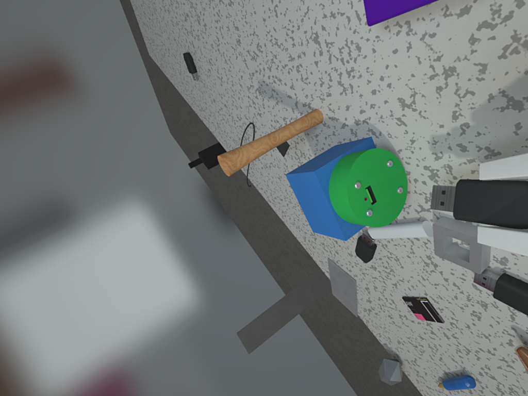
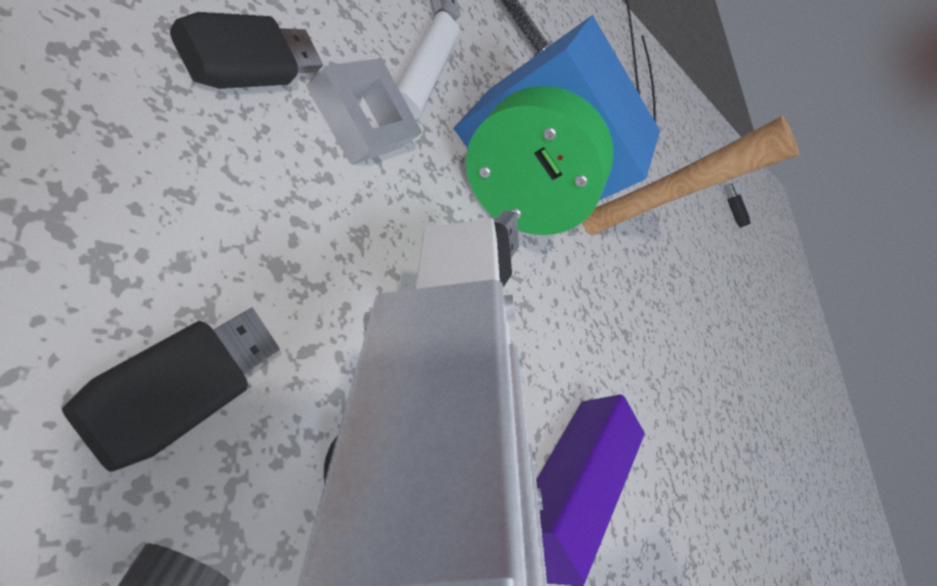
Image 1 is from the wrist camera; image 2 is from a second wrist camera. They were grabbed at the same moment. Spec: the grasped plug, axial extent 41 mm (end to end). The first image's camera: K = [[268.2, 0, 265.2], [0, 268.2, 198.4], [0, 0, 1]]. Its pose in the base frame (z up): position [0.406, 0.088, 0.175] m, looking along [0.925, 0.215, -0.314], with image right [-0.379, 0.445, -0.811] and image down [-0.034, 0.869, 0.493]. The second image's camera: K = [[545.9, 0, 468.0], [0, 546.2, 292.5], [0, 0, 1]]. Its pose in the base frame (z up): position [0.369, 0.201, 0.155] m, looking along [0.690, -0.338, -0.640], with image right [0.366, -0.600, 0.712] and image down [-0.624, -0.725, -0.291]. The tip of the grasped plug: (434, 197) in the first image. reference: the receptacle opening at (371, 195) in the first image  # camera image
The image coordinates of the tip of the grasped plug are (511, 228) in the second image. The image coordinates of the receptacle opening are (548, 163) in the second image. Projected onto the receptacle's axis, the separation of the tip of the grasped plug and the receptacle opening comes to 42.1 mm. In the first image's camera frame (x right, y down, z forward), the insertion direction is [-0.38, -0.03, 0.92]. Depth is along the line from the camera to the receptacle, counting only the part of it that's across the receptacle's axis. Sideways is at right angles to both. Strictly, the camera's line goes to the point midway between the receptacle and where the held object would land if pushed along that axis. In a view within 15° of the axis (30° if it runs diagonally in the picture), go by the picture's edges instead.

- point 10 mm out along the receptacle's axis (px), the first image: (383, 195)
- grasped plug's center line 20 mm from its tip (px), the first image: (480, 201)
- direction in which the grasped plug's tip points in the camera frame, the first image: [-0.41, -0.10, 0.90]
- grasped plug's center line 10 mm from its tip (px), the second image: (498, 246)
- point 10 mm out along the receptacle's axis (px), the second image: (540, 177)
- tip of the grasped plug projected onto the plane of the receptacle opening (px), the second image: (548, 163)
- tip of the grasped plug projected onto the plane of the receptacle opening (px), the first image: (370, 195)
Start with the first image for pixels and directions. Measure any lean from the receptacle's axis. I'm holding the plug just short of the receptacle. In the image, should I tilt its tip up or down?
Down
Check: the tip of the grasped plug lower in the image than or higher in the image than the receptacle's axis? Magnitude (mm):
0 mm
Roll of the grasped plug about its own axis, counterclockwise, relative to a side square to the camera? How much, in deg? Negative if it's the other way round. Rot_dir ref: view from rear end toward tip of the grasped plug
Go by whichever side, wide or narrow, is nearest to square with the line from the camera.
2.1
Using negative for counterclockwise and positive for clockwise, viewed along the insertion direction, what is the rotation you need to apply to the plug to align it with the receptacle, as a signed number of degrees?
-30.8°
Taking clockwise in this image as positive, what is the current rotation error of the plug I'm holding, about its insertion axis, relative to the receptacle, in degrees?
+30.8°
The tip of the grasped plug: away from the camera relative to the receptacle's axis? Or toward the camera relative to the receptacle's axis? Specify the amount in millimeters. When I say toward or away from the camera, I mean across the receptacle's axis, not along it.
0 mm
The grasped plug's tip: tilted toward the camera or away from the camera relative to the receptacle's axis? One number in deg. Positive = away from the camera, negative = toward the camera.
-2.4
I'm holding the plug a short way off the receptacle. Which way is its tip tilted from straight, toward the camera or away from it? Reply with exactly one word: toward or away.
toward
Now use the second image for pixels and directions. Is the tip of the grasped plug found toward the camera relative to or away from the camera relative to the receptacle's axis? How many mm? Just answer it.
0 mm
